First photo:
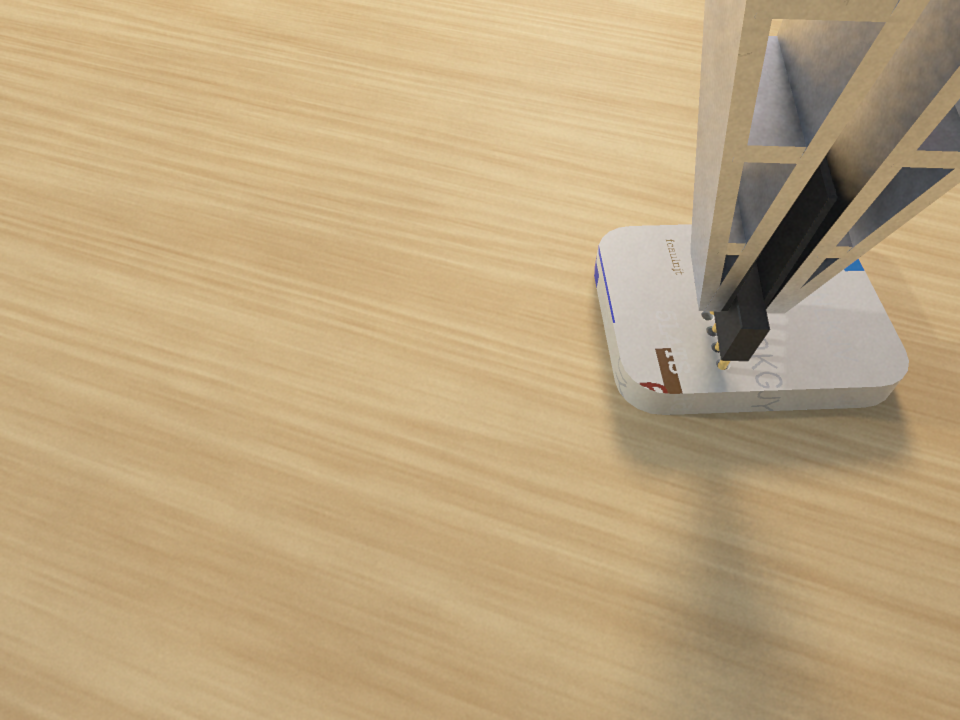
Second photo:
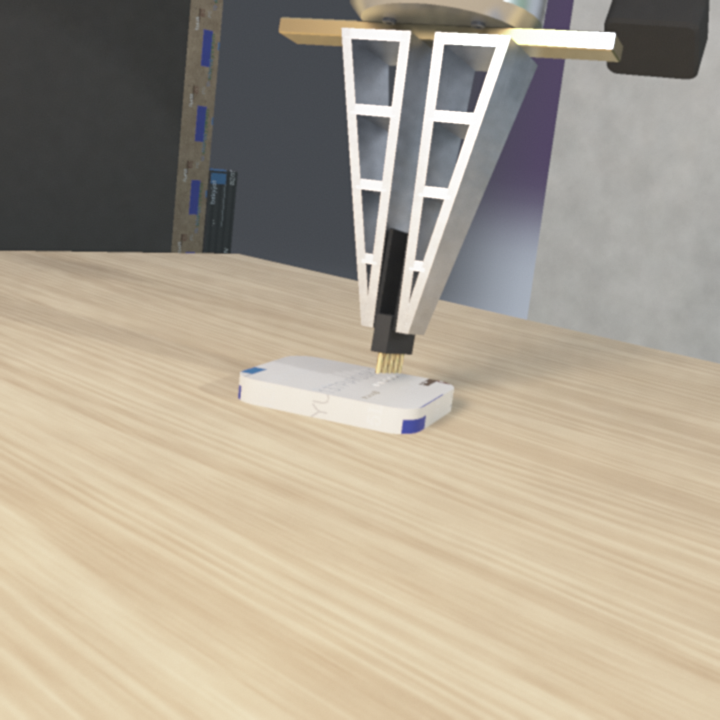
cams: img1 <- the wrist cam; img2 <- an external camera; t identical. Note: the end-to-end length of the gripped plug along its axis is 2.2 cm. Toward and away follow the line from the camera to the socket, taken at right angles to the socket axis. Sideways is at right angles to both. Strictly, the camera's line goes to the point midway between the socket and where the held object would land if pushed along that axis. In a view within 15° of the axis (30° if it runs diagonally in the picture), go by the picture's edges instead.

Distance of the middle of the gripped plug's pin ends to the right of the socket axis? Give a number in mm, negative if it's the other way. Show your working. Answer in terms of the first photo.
Lower end at (716, 329), socket at (712, 331)
Gap along the axis ≈ 2.7 mm
Pushed straight in, it lands at (713, 336)
Its miss has a component of 2.4 px right
Scale that way ≈ 4.25 px/mm
Offset = 2.4 / 4.25 = 0.6 mm
=> +0.6
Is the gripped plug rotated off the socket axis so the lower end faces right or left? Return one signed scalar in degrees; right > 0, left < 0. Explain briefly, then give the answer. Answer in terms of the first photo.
Lower end at (716, 329)
10 mm back along its center line: (729, 306)
If it were straight, that would be at (727, 301)
The difference has a component of 3.2 px right
At about 4.54 px/mm, that's 3.2 / 4.54 = 0.7 mm
Its tail end leans asin(0.7 / 10) = 4° that way, so its lower end points left
=> -4
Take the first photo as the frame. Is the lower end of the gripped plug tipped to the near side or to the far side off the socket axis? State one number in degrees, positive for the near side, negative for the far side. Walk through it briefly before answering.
Lower end at (716, 329)
10 mm back along its center line: (729, 306)
If it were straight, that would be at (727, 301)
The difference has a component of 3.8 px to the near side
At about 3.12 px/mm, that's 3.8 / 3.12 = 1.2 mm
Its tail end leans asin(1.2 / 10) = 7° that way, so its lower end points to the far side
=> -7
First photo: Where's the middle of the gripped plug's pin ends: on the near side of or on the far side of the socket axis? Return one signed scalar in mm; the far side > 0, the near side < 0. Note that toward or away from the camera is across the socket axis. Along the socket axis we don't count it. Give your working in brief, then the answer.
The first photo: lower end at (716, 329), socket at (712, 331)
The second photo: lower end at (388, 373), socket at (385, 380)
Let g be the gap along the axis, d the offset away from the first photo's camera, and s the offset to the right in the first photo
s ≈ 0.6 mm
In the first photo it looks 0.7 mm out along the axis: 0.68 g + 0.73 d = 0.7
In the second photo it looks 2.9 mm out along the axis: 0.98 g - 0.14 d + 0.16 s = 2.9
Solving: g = 2.6 mm, d = -1.5 mm
=> -1.5
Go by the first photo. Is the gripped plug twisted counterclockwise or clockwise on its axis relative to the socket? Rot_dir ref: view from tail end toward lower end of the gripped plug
clockwise
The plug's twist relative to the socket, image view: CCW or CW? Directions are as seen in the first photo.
CW
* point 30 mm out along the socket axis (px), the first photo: (749, 241)
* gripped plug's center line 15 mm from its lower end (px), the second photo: (395, 333)
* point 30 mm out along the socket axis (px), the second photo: (395, 301)
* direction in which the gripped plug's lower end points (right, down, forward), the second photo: [-0.16, 0.98, 0.06]
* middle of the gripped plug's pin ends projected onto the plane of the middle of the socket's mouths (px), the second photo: (387, 380)
